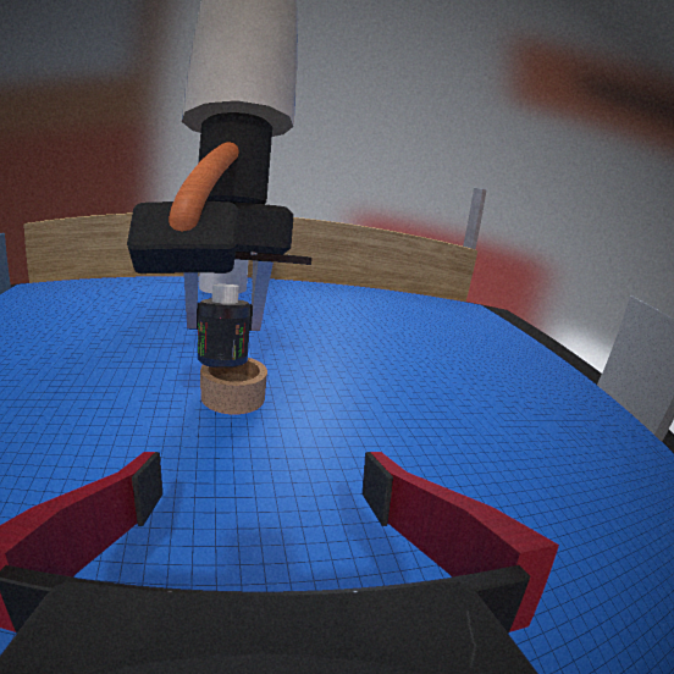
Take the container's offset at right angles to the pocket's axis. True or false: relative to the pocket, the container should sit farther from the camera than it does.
True
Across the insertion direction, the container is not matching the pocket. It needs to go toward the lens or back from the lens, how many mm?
Back from the lens, 5.8 mm.
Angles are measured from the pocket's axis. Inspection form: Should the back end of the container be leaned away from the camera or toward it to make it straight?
The back end should be leaned 9° toward the camera.
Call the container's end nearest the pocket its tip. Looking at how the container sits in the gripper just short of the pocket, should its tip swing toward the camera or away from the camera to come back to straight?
Its tip should swing 9° away from the camera.
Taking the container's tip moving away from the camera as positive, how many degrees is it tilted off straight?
-9°
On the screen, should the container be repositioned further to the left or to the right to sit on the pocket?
It should be repositioned further to the right.
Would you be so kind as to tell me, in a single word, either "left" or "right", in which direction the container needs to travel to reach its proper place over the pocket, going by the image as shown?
right
